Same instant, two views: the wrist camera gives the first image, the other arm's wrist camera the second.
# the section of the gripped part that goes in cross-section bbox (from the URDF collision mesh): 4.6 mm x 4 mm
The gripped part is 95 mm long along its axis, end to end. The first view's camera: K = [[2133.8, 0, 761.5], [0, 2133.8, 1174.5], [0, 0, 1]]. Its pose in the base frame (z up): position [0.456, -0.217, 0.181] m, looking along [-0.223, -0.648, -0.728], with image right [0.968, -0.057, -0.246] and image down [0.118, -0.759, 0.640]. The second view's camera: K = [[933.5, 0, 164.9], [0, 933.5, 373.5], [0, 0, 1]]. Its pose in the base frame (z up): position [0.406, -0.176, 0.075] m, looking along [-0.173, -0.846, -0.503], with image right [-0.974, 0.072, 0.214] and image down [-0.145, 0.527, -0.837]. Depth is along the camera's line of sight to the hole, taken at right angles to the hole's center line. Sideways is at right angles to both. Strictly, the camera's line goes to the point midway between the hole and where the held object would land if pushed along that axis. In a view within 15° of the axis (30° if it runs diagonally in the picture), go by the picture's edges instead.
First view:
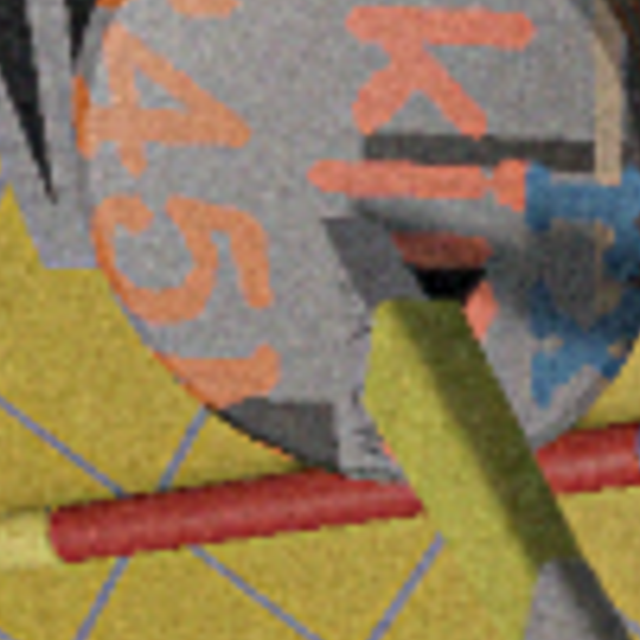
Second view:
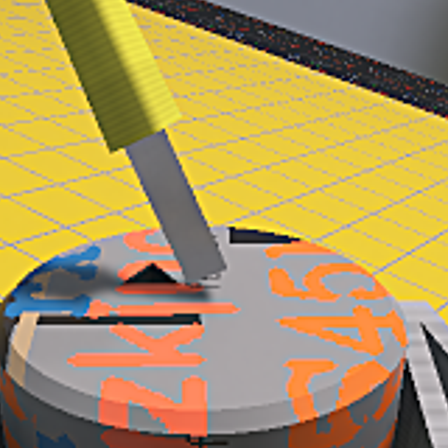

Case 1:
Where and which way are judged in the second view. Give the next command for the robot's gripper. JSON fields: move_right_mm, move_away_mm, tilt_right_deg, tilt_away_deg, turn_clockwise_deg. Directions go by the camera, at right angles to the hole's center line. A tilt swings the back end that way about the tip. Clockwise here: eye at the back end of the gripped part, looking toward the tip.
{"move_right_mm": -6.3, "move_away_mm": 4.4, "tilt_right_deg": 24, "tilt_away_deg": -15, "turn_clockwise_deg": -11}
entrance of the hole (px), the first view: (445, 292)
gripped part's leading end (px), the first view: (347, 236)
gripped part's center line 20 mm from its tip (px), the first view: (436, 399)
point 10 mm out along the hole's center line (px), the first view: (426, 340)
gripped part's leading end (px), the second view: (210, 273)
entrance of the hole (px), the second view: (151, 276)
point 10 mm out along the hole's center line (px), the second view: (148, 188)
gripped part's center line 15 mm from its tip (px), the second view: (147, 136)
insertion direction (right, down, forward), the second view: [0.02, 0.85, 0.53]
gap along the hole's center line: 0.2 cm
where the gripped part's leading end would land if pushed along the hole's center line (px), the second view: (210, 294)
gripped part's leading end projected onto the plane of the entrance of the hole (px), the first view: (352, 225)
